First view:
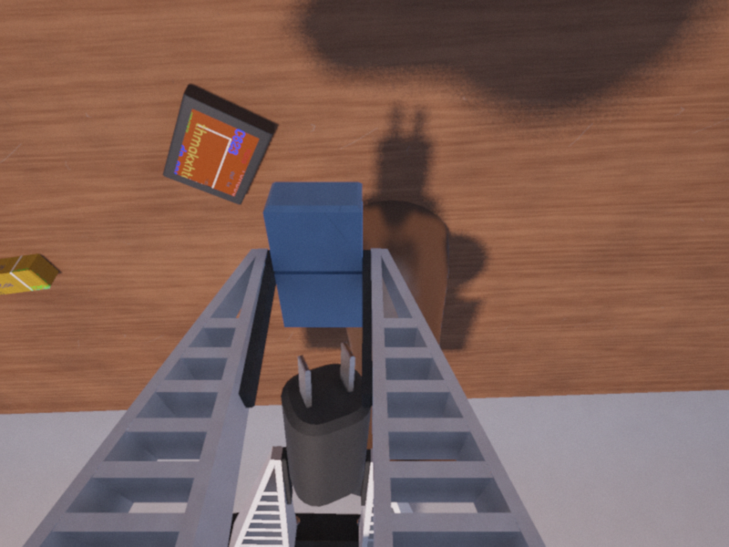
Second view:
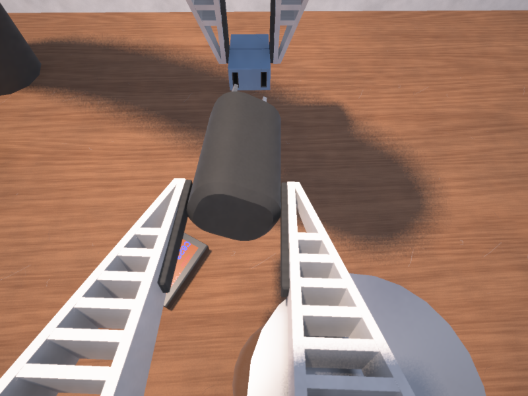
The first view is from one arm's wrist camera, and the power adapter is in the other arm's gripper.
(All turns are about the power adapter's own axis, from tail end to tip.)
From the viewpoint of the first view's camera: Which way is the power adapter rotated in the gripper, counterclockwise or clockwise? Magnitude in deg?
Counterclockwise, 24°
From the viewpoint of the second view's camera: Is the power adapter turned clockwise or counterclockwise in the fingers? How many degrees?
Clockwise, 24°
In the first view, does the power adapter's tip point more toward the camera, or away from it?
Toward
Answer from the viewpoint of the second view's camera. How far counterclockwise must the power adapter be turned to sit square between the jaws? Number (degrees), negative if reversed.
+24
